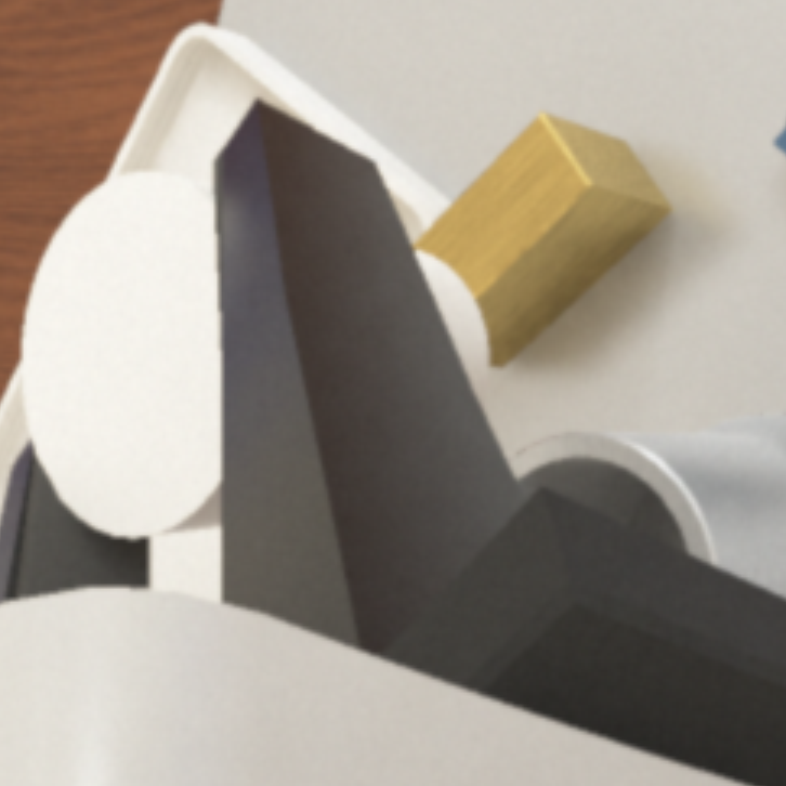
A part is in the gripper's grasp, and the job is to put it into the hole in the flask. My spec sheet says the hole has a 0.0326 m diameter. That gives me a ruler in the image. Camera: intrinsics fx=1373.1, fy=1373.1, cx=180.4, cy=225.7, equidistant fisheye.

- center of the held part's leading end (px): (389, 370)
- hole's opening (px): (576, 589)
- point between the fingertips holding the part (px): (180, 318)
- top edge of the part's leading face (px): (386, 249)
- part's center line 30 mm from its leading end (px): (192, 358)
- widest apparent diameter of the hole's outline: 263 px
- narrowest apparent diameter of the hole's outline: 222 px
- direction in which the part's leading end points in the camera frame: [0.75, 0.11, 0.66]
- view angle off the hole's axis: 33°
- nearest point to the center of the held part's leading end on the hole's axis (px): (449, 606)
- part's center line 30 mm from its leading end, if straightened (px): (190, 352)
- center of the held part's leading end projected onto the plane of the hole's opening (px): (519, 381)
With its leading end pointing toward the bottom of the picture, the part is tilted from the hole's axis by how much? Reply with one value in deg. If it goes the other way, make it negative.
-1
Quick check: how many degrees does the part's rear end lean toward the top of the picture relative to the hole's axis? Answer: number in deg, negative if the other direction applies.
-1
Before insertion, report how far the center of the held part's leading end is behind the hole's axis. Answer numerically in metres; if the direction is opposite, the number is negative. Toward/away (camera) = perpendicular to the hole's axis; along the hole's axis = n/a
0.0083
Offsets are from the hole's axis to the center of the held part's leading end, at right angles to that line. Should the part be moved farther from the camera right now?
No
